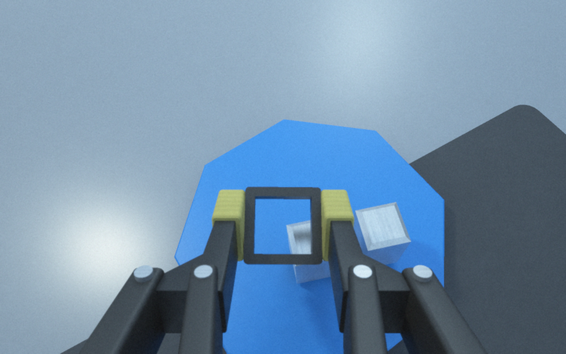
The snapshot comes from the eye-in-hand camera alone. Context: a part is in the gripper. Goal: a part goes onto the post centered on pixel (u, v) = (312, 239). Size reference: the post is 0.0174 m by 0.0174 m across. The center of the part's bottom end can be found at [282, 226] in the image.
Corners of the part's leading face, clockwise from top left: [246, 189], [319, 190], [320, 264], [244, 264]
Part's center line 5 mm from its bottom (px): [283, 224]
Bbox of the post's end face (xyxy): [291, 219, 333, 258]
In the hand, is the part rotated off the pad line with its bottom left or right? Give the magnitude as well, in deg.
1.5° left
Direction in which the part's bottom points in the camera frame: [-0.03, 0.25, 0.97]
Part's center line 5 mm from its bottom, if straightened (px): [281, 221]
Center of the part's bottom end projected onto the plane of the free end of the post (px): [285, 242]
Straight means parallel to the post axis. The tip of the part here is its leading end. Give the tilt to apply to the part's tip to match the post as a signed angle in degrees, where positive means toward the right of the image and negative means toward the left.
+4.1°
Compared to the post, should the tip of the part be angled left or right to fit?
Right.
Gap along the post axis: 17 mm
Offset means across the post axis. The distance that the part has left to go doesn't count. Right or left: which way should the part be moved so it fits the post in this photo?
right
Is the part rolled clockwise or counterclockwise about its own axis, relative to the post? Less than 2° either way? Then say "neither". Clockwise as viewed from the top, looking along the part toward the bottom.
Clockwise
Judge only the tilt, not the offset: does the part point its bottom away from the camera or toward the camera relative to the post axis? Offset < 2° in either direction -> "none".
Away
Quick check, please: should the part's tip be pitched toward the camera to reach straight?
Yes
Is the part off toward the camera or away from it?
toward
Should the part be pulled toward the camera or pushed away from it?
pushed
